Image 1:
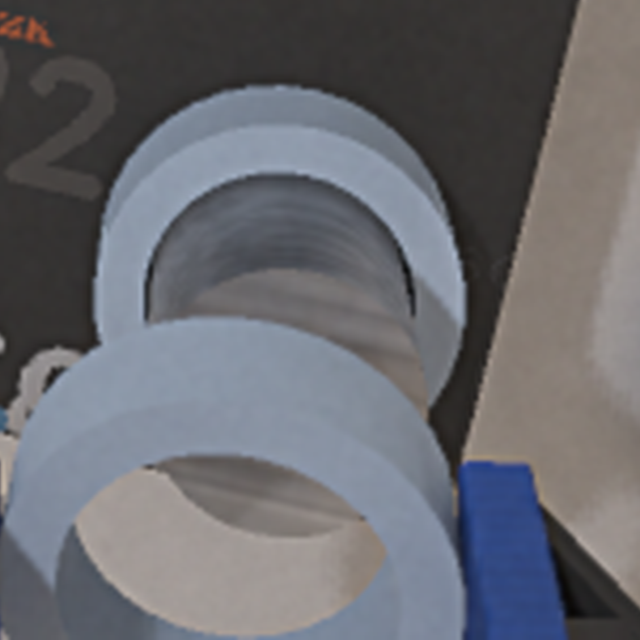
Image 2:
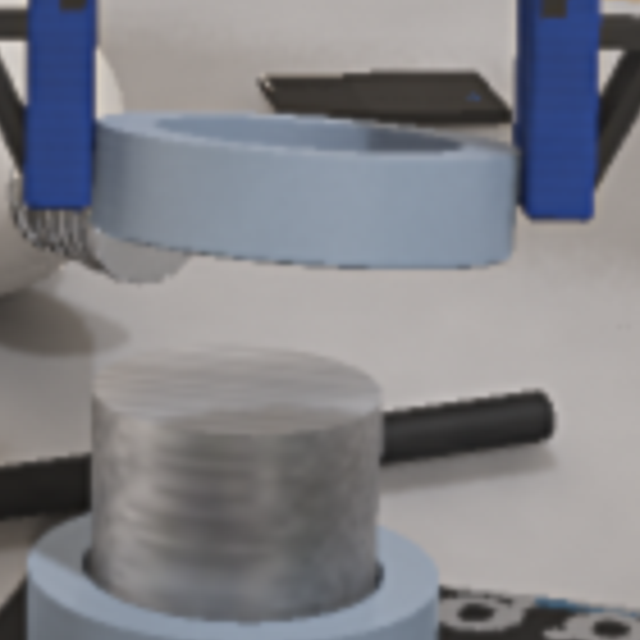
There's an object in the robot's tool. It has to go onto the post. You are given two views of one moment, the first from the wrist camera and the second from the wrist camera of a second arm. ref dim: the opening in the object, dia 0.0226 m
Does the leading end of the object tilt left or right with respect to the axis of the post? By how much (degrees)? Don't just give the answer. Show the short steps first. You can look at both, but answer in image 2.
Leading end at [298, 240]
10 mm back along its center line: [309, 104]
If it were straight, that would be at [302, 108]
The difference has a component of 6.9 px right
At about 13.95 px/mm, that's 6.9 / 13.95 = 0.5 mm
Its rear end leans asin(0.5 / 10) = 3° that way, so its leading end points left
Final answer: left, 3°

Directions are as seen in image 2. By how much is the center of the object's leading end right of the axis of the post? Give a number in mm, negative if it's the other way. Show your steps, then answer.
Leading end at [298, 240], post at [236, 388]
Gap along the axis ≈ 11.6 mm
Pushed straight on, it lands at [294, 389]
Its miss has a component of 57.5 px right
Scale that way ≈ 13.65 px/mm
Offset = 57.5 / 13.65 = 4.2 mm
Final answer: 4.2

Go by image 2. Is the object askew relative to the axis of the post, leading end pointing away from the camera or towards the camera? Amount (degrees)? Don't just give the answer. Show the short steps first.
Leading end at [298, 240]
10 mm back along its center line: [309, 104]
If it were straight, that would be at [302, 108]
The difference has a component of 5.3 px away from the camera
At about 3.33 px/mm, that's 5.3 / 3.33 = 1.6 mm
Its rear end leans asin(1.6 / 10) = 9° that way, so its leading end points towards the camera
Final answer: towards, 9°
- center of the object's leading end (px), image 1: [231, 504]
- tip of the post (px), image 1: [285, 404]
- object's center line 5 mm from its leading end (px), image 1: [228, 563]
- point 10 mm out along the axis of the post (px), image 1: [291, 489]
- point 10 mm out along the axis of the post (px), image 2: [240, 259]
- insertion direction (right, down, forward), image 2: [0.02, 0.96, 0.27]
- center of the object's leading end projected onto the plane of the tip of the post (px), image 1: [229, 404]

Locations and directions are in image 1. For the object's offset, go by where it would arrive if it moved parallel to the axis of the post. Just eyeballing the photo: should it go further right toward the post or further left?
It should go further right.
